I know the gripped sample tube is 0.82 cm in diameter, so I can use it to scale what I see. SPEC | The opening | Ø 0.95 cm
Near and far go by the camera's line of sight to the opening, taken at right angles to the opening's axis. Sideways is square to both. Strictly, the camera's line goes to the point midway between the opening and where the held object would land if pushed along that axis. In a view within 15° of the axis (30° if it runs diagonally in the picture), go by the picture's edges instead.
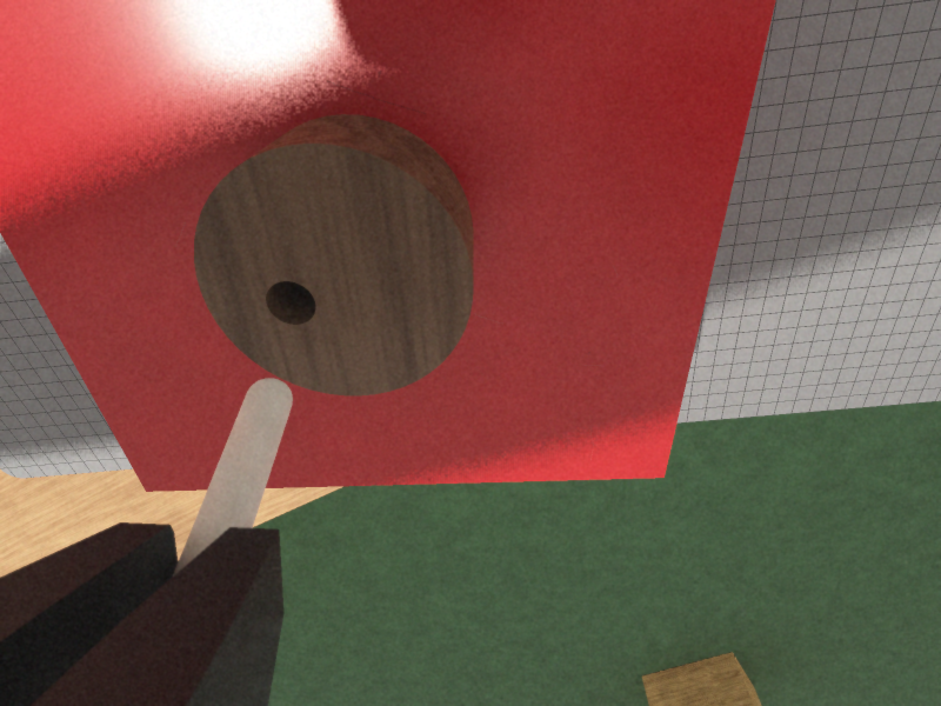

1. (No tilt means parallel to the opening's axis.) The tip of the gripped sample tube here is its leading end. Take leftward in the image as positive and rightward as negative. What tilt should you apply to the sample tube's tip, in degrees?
-6°

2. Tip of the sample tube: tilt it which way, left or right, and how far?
6° to the right

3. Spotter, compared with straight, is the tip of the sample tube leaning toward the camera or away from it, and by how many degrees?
Toward the camera, 12°

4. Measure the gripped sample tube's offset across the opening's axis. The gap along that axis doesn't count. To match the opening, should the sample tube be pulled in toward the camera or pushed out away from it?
Pulled in

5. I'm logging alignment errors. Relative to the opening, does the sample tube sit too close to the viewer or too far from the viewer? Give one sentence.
It sits too far from the viewer.

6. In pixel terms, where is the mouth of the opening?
(291, 303)

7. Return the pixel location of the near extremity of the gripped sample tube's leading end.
(278, 378)

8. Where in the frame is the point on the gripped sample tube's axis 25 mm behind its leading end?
(231, 505)

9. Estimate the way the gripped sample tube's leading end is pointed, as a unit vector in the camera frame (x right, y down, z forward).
[0.02, -0.73, 0.68]

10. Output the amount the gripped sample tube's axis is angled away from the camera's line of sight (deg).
53 deg

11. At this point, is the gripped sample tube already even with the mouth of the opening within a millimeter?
No

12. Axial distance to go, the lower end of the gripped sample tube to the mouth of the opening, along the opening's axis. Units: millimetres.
11 mm

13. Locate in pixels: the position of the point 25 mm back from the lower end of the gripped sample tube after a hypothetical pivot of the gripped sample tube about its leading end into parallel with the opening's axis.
(223, 483)

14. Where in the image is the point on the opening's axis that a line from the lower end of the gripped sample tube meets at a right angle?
(273, 331)
